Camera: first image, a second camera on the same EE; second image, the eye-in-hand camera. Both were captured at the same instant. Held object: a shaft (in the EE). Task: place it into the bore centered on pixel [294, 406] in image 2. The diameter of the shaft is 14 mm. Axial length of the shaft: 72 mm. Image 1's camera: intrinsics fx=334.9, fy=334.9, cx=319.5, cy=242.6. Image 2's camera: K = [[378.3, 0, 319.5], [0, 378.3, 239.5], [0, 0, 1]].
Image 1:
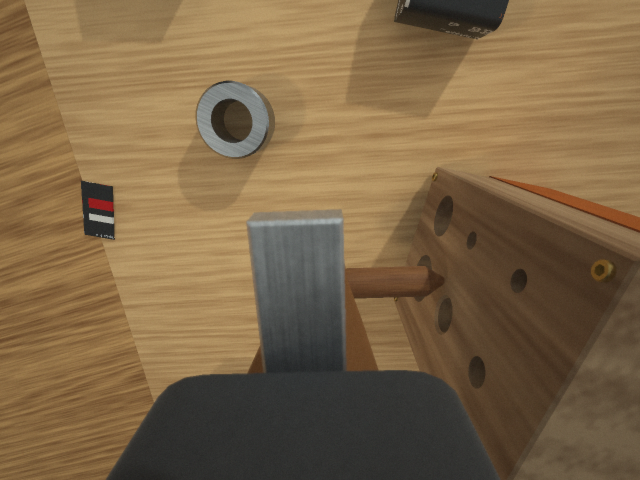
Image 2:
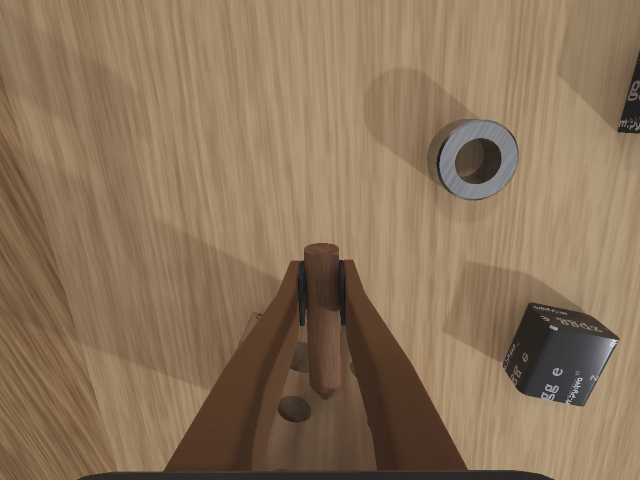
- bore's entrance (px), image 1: (442, 314)
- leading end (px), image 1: (443, 280)
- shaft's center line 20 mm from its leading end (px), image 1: (399, 281)
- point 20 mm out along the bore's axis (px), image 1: (399, 306)
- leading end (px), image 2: (325, 397)
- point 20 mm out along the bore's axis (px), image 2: (303, 369)
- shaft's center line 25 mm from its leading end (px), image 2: (324, 350)
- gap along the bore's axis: 1.5 mm
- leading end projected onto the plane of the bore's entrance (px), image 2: (324, 399)
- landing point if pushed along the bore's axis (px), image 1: (446, 281)
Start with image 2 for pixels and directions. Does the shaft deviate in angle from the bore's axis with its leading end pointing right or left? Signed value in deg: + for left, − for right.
-14
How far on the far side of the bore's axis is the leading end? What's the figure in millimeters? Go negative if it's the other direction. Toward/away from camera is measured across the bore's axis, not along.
9.2
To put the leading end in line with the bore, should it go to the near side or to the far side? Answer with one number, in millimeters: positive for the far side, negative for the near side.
-9.2
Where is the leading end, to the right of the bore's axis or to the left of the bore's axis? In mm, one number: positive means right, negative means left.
12.2
